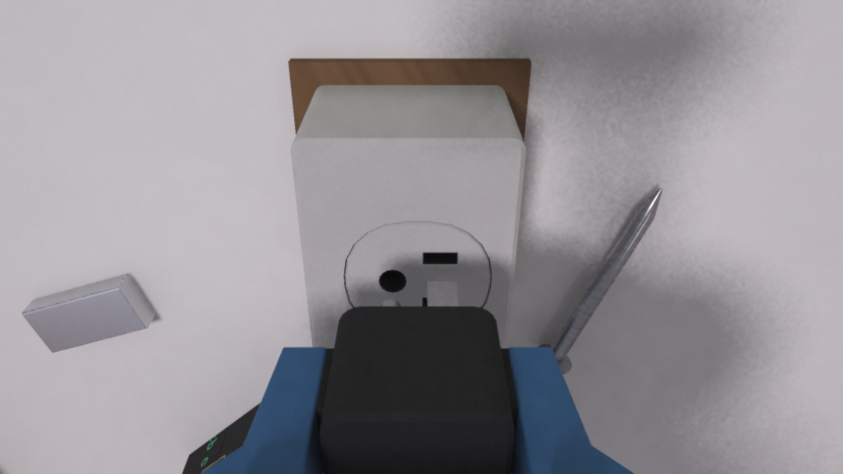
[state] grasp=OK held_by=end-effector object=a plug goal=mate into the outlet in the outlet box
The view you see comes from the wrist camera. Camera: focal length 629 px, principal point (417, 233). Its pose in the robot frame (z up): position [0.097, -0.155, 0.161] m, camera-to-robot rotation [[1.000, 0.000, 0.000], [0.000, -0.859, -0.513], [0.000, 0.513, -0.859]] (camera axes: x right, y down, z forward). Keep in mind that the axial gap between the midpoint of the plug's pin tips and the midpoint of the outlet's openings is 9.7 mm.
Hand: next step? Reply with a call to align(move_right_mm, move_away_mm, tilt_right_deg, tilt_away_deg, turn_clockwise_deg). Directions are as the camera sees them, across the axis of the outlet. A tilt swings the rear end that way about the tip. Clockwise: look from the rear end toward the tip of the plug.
align(0.0, 0.0, 0, 0, 0)
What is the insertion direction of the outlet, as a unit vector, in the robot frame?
[0.00, 0.00, -1.00]
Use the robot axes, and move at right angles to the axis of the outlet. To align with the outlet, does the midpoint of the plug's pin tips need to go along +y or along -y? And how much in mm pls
0.0 mm
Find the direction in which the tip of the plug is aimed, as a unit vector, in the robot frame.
[0.00, 0.00, -1.00]
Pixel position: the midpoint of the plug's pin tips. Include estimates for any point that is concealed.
(417, 306)
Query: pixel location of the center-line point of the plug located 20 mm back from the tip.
(417, 370)
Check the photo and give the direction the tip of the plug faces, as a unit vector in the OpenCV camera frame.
[0.00, -0.51, 0.86]
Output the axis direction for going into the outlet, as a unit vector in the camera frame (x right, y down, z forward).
[0.00, -0.51, 0.86]
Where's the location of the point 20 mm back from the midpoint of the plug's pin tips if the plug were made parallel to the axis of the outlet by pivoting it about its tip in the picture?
(417, 370)
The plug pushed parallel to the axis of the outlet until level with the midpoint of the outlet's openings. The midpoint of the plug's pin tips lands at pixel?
(417, 281)
